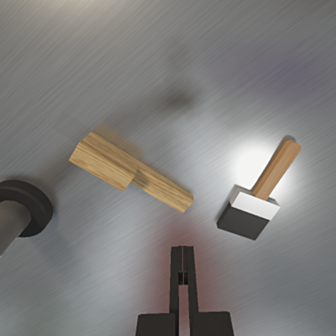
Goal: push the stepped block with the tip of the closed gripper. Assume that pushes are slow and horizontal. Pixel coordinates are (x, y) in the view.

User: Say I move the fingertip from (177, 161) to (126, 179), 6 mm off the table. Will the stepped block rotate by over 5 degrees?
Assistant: Yes.
